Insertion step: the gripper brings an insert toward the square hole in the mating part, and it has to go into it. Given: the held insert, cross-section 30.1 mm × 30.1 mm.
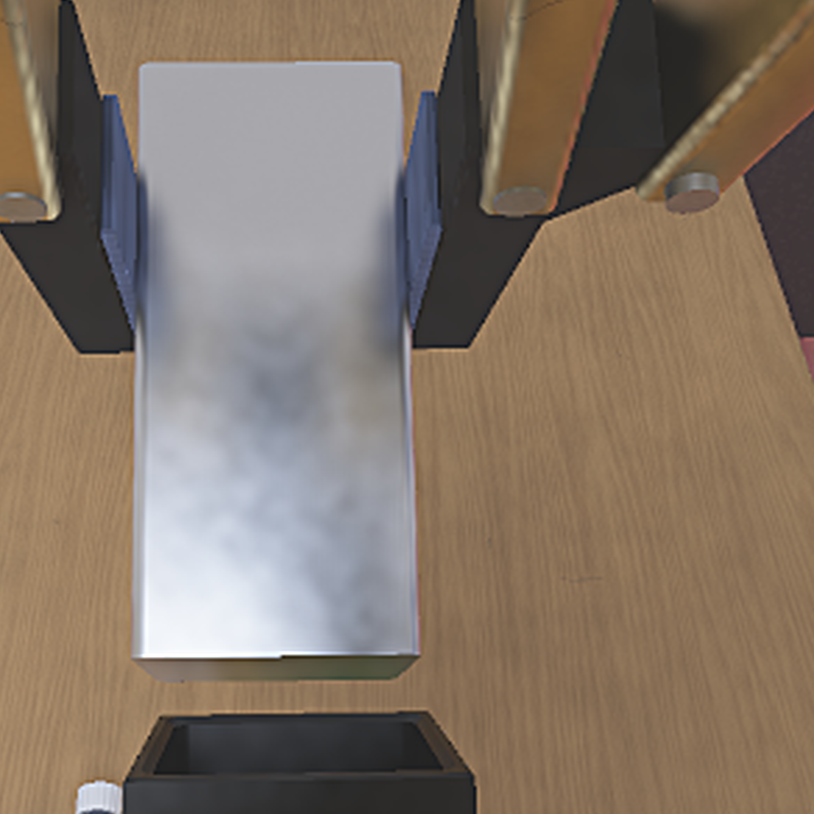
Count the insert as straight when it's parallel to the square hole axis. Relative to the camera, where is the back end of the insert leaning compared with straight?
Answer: Away from the camera

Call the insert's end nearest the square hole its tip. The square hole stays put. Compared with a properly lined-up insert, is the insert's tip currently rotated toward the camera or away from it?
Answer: The tip is rotated 14° toward the camera.

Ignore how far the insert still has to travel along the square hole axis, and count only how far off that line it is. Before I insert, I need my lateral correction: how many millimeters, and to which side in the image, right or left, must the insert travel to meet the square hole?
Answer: 2.2 mm, right

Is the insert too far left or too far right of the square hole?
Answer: left
